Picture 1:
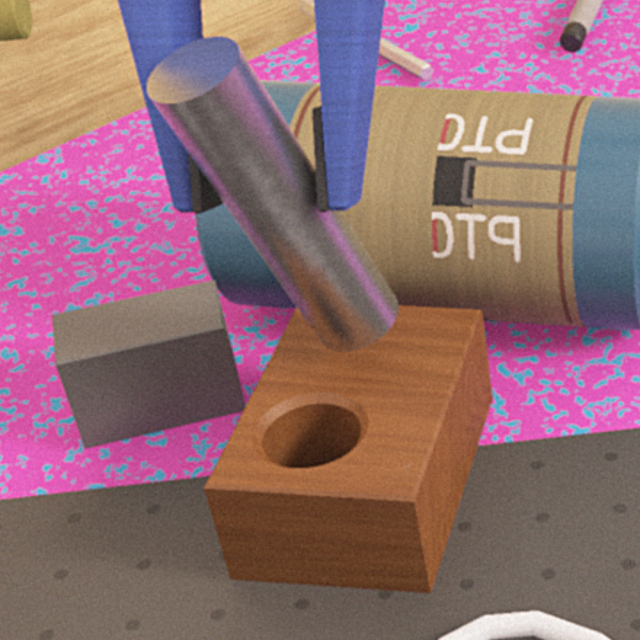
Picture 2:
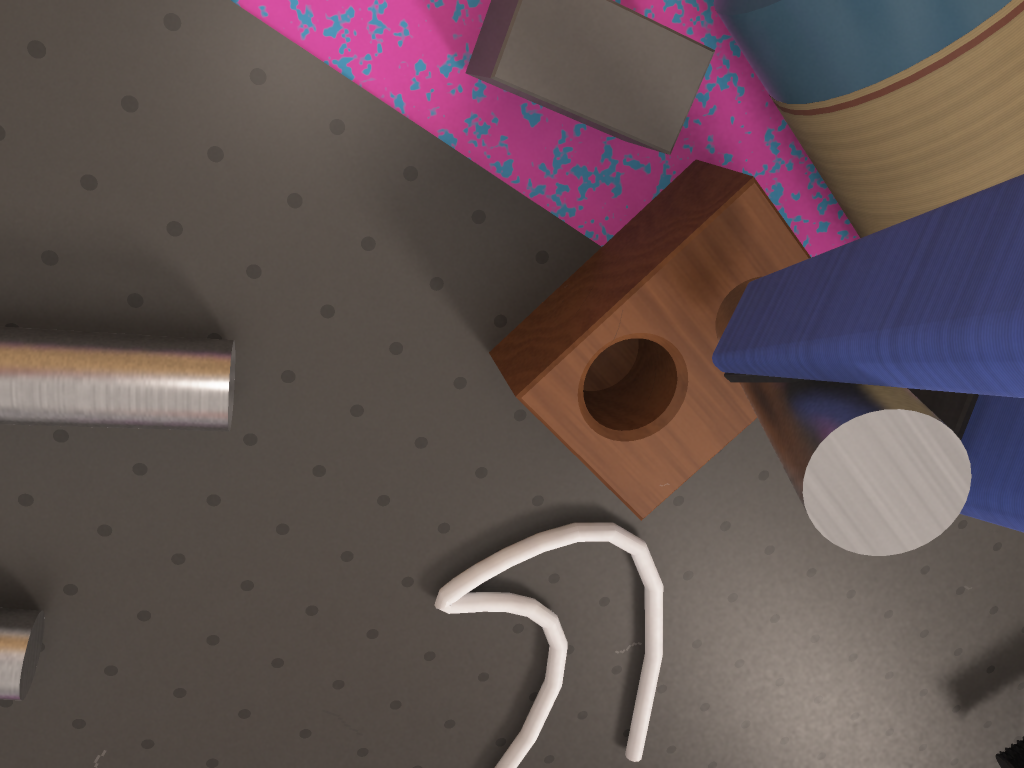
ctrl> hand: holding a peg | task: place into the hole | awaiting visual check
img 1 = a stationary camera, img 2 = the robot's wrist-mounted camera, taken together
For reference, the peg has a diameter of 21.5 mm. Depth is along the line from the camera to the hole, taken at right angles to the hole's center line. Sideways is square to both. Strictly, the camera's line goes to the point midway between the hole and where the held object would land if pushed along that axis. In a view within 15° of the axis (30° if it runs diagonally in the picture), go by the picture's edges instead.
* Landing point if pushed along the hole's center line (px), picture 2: (743, 310)
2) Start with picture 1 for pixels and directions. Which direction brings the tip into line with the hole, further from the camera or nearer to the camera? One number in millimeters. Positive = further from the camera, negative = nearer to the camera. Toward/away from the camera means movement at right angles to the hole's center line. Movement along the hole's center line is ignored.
-26.7
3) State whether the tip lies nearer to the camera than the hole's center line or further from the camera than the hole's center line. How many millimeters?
26.7 mm further
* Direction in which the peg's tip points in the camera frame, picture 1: [0.27, 0.64, 0.72]
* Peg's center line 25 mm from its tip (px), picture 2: (789, 356)
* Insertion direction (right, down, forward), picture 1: [0.01, 0.79, 0.62]
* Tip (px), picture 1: (358, 319)
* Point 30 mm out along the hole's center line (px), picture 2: (685, 442)
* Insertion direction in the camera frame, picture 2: [-0.22, -0.36, 0.90]
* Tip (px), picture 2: (764, 323)
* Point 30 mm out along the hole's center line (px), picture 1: (288, 330)
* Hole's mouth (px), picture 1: (310, 429)
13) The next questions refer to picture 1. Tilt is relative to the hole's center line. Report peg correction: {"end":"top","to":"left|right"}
{"end":"top","to":"right"}
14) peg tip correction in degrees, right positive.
-17
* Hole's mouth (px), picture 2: (633, 388)
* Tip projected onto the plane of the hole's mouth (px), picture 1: (364, 349)
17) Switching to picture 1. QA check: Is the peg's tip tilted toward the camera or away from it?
The tip is tilted 5° away from the camera.
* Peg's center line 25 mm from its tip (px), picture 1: (313, 251)
